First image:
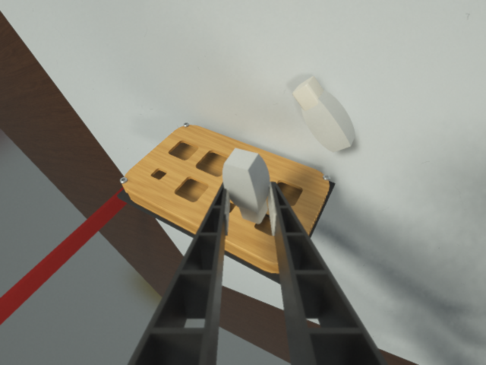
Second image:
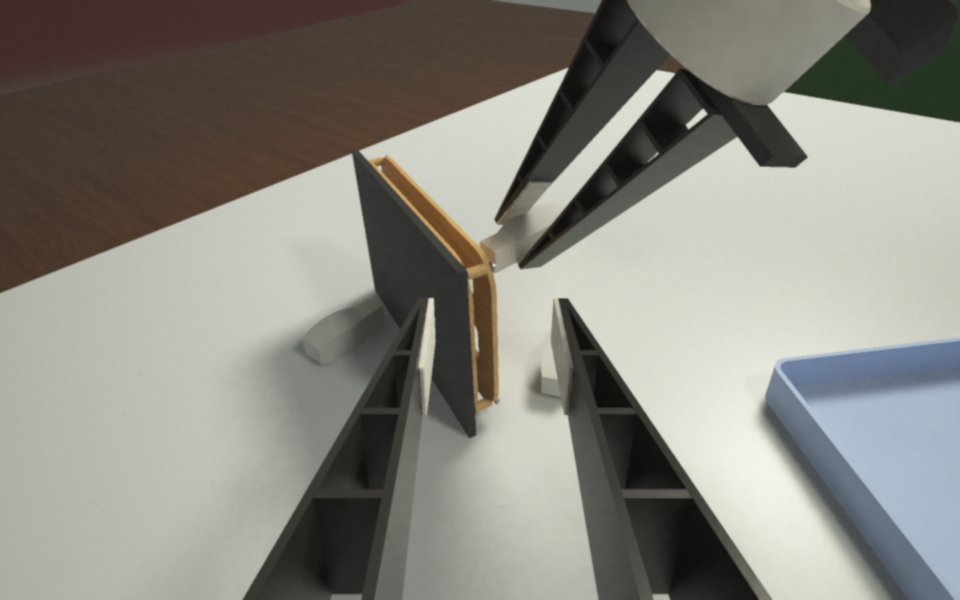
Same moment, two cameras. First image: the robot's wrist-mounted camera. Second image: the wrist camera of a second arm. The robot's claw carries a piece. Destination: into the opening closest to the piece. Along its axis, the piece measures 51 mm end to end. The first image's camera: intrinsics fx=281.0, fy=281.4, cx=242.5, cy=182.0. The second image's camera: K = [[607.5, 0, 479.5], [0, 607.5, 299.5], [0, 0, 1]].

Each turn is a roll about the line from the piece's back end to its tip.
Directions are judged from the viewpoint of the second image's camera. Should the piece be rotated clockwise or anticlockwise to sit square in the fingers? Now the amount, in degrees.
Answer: Clockwise, 28°
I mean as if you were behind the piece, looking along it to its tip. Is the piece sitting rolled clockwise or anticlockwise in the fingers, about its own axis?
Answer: Clockwise
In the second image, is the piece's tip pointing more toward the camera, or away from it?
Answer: Toward
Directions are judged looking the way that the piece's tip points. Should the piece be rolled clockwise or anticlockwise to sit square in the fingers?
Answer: Anticlockwise
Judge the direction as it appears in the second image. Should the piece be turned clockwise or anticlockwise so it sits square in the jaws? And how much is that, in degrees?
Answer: Clockwise, 28°
